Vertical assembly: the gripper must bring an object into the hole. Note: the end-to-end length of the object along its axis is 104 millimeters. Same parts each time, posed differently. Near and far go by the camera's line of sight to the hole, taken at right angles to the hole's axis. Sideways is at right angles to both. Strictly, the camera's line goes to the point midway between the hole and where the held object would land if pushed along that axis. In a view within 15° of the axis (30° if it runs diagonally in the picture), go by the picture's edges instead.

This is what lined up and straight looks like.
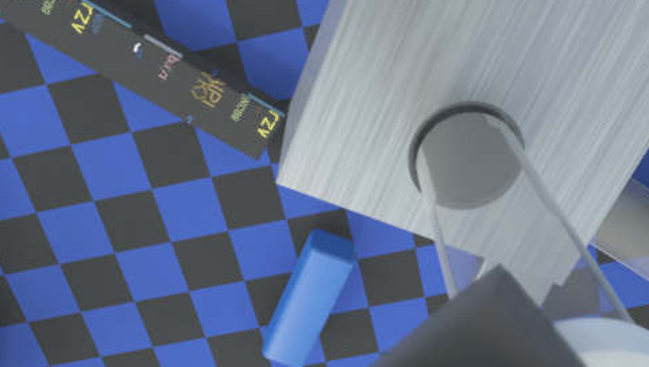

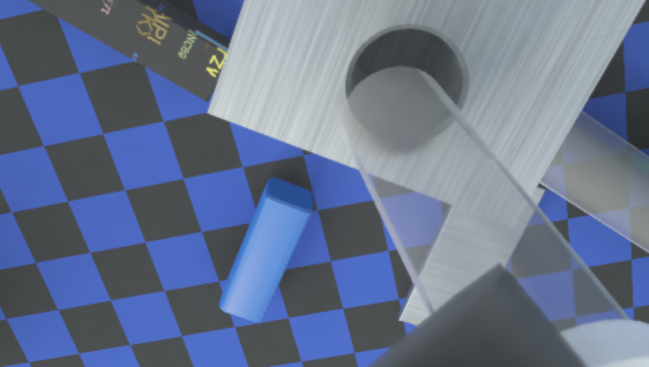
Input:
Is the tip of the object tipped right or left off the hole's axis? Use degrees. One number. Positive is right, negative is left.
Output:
-12

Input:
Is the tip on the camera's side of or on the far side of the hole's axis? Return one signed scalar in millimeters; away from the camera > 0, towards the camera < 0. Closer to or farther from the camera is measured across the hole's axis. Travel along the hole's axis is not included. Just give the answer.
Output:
5.8
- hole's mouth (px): (407, 86)
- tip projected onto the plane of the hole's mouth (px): (392, 111)
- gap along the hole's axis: 3.2 mm
